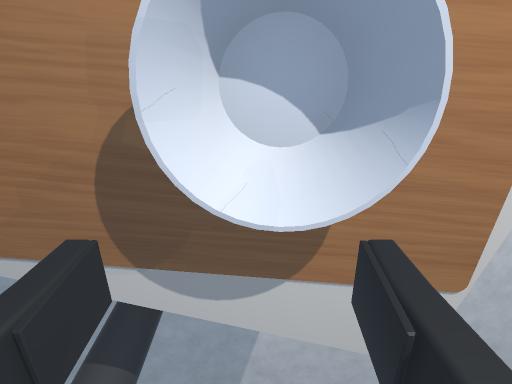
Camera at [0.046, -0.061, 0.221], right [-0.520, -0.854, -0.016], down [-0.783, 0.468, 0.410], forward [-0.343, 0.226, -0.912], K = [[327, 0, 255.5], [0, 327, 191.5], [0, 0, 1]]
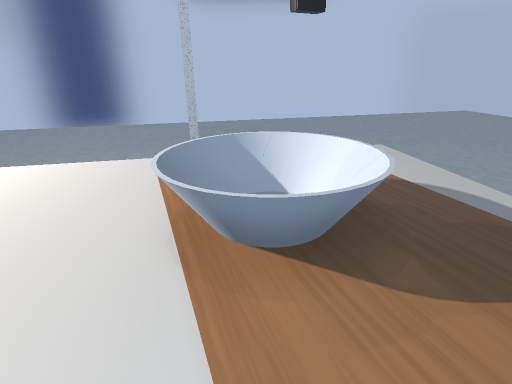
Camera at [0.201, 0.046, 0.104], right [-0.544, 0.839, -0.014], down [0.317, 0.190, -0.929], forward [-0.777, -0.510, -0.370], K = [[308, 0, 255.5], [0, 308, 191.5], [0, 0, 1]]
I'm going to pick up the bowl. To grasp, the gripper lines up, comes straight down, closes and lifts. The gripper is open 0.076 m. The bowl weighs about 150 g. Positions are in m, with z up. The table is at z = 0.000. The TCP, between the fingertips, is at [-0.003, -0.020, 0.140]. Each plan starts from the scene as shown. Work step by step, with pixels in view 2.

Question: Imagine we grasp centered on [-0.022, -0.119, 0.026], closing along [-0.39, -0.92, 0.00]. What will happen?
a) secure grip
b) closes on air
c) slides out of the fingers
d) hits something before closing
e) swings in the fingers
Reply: Open fingertips: [219, 152] and [261, 170]
Their height above the table: 0.026 m
Way in: clear.
The fingers overlap it by 0.024 m from their tips.
Width at the pads: 0.027 m
Once gripped, the pads press on it about 25° from head-on.
Weight: about 150 g
Center of mass: [270, 190], 0.070 m horizontally from the middle of where it's gripped
That's more twist than the pads can resist.
Answer: e

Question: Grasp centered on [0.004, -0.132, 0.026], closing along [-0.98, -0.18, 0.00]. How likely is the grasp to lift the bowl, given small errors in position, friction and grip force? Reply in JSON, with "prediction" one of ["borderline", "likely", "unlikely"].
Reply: Open fingertips: [183, 177] and [228, 154]
Their height above the table: 0.026 m
Way in: a finger hits the bowl at [171, 148].
Answer: {"prediction": "unlikely"}
